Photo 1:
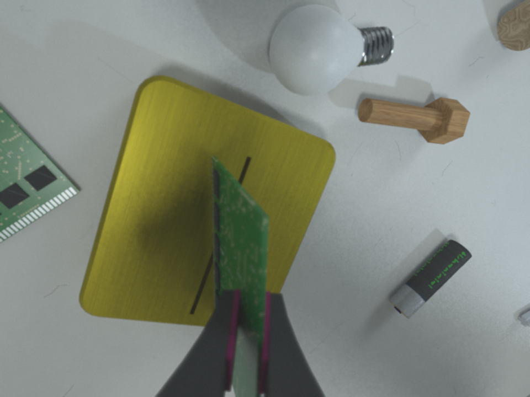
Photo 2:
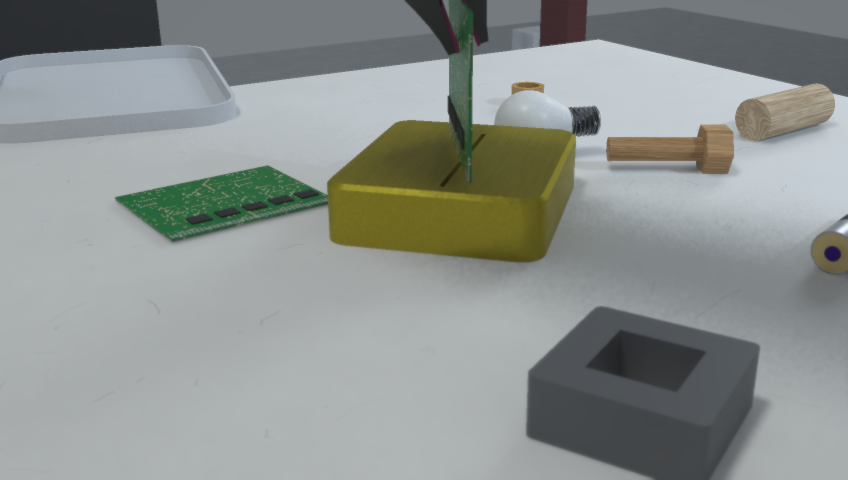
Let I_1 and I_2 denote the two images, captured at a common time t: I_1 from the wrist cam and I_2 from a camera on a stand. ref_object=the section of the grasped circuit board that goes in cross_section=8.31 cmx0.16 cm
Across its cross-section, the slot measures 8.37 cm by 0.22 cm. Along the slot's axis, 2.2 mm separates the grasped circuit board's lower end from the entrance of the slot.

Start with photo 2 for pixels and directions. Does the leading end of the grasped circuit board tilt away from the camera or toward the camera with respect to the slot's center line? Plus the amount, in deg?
0 deg
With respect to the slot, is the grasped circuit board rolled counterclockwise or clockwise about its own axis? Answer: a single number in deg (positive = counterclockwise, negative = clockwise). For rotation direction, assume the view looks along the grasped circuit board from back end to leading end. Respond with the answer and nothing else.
20
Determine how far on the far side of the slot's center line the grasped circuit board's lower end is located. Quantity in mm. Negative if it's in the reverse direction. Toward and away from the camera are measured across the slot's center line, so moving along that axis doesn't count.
-1.1
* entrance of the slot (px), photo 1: (218, 239)
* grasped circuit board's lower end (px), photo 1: (214, 244)
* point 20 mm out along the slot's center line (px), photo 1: (228, 260)
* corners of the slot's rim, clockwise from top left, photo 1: (246, 158), (250, 160), (194, 312), (190, 311)
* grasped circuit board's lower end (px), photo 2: (459, 154)
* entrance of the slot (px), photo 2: (464, 158)
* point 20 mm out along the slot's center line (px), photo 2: (464, 115)
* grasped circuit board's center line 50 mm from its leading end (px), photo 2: (459, 43)
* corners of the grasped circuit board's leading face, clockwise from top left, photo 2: (449, 130), (452, 130), (471, 181), (467, 181)
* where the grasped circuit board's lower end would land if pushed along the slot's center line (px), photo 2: (459, 158)
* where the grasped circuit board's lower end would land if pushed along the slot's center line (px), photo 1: (213, 242)
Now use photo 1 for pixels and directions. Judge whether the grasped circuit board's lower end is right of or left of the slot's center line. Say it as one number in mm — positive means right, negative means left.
-2.6
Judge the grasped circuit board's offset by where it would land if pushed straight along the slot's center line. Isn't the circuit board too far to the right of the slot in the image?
No
